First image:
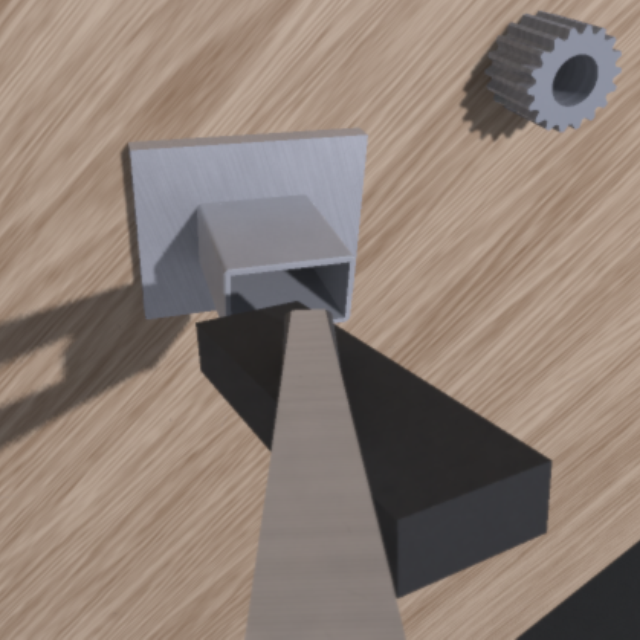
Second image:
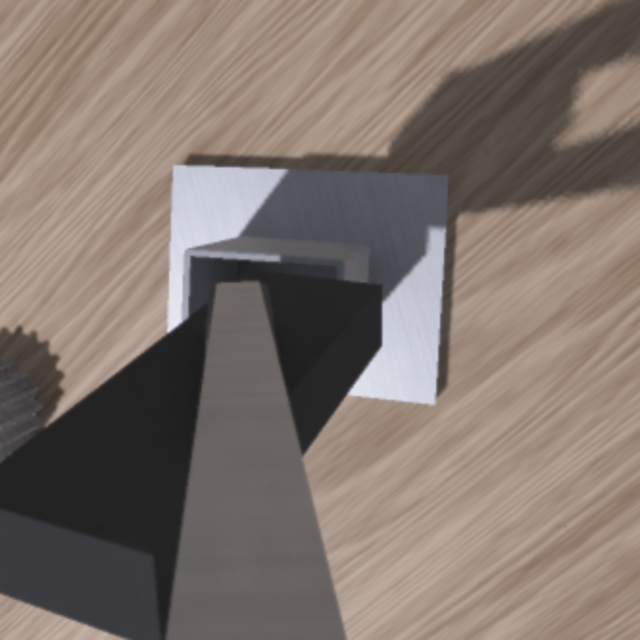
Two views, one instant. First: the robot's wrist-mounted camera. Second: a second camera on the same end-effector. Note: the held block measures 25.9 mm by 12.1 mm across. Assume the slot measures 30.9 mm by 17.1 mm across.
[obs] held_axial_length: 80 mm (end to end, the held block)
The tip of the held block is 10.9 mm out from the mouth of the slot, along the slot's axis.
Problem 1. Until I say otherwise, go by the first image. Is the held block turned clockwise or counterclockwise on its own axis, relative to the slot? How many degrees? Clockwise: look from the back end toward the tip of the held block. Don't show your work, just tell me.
0°

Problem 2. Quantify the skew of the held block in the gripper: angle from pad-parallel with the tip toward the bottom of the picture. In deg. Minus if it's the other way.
0

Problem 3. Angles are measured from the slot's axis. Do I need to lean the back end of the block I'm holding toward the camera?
No.

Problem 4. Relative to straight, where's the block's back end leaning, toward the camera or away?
It's leaning toward the camera.

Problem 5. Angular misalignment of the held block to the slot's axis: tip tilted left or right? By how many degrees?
Left, 14°

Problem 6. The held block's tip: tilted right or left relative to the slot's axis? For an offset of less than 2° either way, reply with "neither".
Left

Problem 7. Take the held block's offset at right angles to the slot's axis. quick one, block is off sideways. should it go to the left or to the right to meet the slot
to the right

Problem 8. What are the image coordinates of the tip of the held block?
x=249, y=334

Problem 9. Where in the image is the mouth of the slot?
x=290, y=297

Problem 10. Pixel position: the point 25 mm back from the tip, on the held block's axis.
x=296, y=374

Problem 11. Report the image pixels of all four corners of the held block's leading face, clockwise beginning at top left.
x=195, y=322, x=297, y=300, x=299, y=346, x=200, y=370

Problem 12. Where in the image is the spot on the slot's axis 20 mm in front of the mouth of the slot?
x=315, y=343

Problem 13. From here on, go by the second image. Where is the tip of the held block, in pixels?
x=314, y=306

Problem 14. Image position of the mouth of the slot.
x=260, y=302

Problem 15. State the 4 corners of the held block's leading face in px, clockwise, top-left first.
x=250, y=269, x=382, y=284, x=382, y=346, x=253, y=326

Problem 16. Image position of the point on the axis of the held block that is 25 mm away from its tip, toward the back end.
x=260, y=361

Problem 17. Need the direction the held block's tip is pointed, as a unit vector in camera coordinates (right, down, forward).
[0.46, -0.29, 0.84]

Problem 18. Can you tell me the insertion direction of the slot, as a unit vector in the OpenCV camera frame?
[0.30, -0.07, 0.95]

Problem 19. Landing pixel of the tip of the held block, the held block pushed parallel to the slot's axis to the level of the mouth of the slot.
x=324, y=298

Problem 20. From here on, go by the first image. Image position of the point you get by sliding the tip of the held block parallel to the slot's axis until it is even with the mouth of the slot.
x=239, y=310

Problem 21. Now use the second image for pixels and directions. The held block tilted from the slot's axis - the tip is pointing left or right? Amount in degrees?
Right, 10°

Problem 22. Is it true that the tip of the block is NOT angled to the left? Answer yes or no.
yes
